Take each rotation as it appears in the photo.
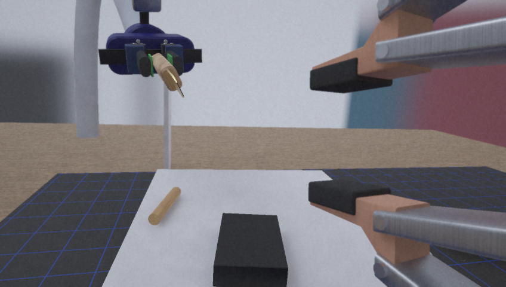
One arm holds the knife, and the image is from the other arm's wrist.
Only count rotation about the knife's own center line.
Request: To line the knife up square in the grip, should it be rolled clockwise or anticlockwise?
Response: Clockwise

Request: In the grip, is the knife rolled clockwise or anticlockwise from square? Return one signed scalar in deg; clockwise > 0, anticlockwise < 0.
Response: -24
